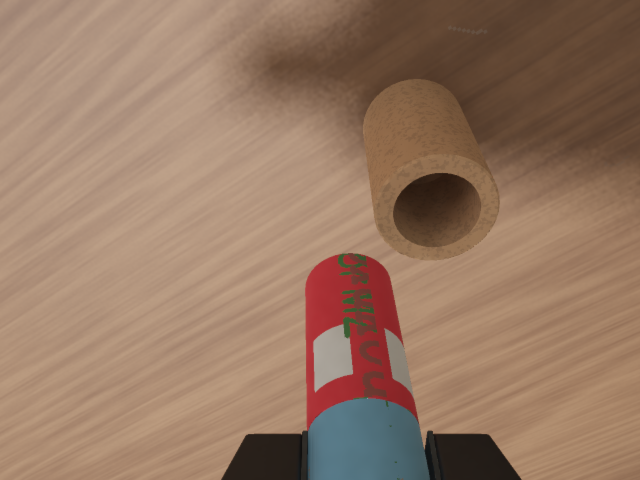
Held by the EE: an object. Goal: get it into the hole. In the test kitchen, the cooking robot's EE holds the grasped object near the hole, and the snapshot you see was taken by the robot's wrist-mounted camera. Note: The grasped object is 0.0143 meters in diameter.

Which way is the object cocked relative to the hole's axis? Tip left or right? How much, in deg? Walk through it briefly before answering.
Tip at (348, 287)
30 mm back along its center line: (363, 432)
If it were straight, that would be at (356, 435)
The difference has a component of 6.9 px right
At about 7.84 px/mm, that's 6.9 / 7.84 = 0.9 mm
Its back end leans asin(0.9 / 30) = 2° that way, so its tip points left
=> 2° left
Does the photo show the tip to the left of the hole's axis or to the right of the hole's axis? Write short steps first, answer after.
Tip at (348, 287), hole at (436, 211)
Gap along the axis ≈ 10.9 mm
Pushed straight in, it lands at (345, 249)
Its miss has a component of 95.9 px left
Scale that way ≈ 5.7 px/mm
Offset = 95.9 / 5.7 = 16.8 mm
=> left
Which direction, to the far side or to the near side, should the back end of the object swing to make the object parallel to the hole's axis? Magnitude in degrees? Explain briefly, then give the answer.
Tip at (348, 287)
30 mm back along its center line: (363, 432)
If it were straight, that would be at (356, 435)
The difference has a component of 1.7 px to the near side
At about 5.18 px/mm, that's 1.7 / 5.18 = 0.3 mm
Its back end leans asin(0.3 / 30) = 1° that way, so its tip points to the far side
=> 1° to the far side
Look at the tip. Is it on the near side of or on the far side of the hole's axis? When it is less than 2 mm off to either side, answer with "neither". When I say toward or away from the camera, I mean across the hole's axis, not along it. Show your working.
Tip at (348, 287), hole at (436, 211)
Gap along the axis ≈ 10.9 mm
Pushed straight in, it lands at (345, 249)
Its miss has a component of 22.5 px to the far side
Scale that way ≈ 4.68 px/mm
Offset = 22.5 / 4.68 = 4.8 mm
=> far side
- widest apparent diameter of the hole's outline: 89 px
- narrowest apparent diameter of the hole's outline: 73 px
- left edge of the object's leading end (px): (306, 294)
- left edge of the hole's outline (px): (393, 218)
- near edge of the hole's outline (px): (432, 173)
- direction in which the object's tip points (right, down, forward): [-0.03, -0.55, 0.83]
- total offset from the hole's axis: 17.5 mm
